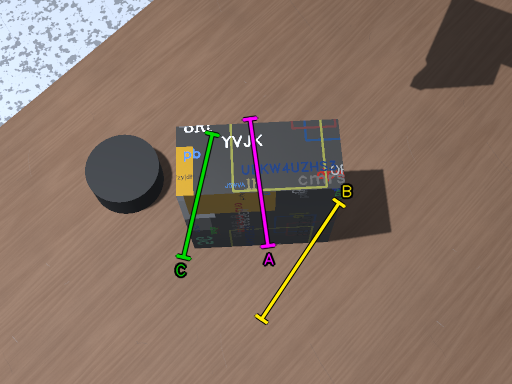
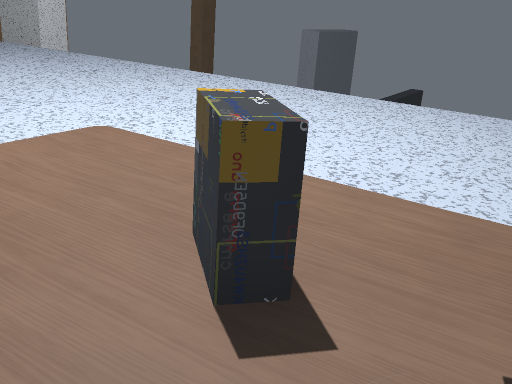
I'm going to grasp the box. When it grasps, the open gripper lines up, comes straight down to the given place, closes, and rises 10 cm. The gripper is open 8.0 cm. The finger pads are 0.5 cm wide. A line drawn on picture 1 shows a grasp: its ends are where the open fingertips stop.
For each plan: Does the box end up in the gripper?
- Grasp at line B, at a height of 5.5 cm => No.
